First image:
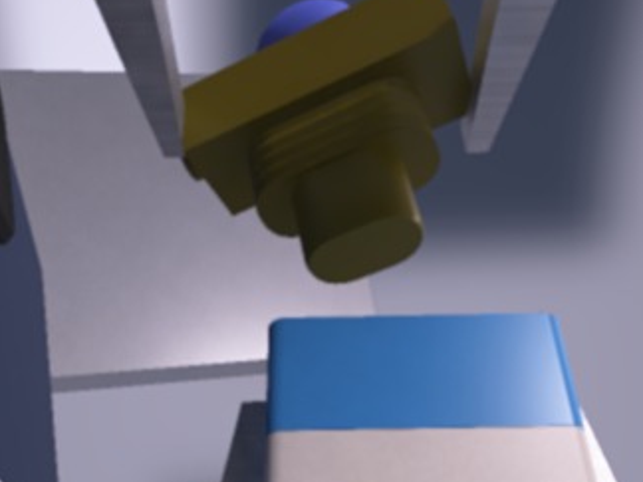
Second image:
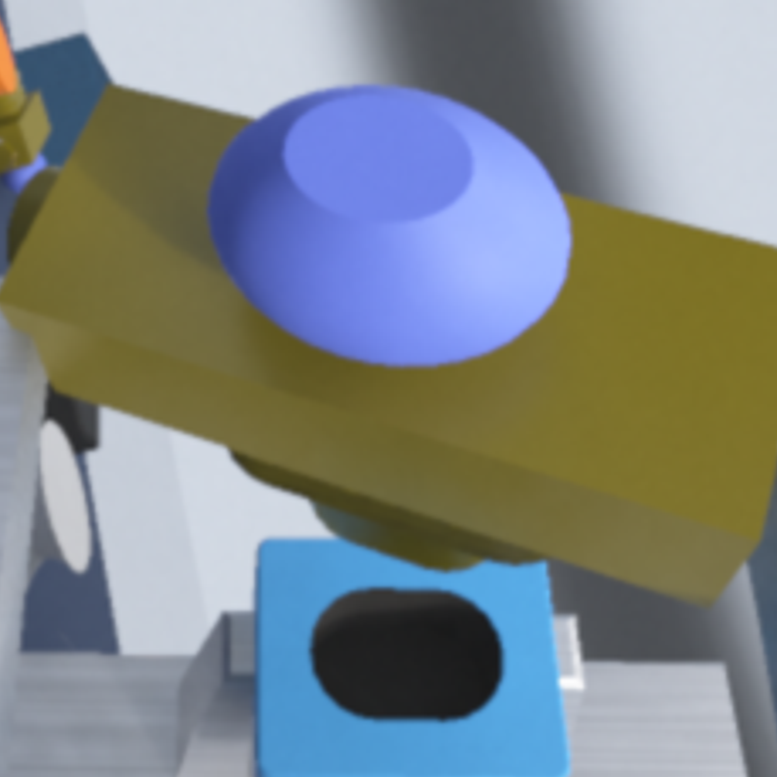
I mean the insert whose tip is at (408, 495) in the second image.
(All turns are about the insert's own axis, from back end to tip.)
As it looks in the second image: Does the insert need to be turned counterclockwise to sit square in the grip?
yes
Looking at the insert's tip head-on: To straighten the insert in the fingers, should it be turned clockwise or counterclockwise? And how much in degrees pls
21° clockwise
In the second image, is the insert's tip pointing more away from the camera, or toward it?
away
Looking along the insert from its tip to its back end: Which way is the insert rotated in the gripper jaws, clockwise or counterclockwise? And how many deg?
21° counterclockwise
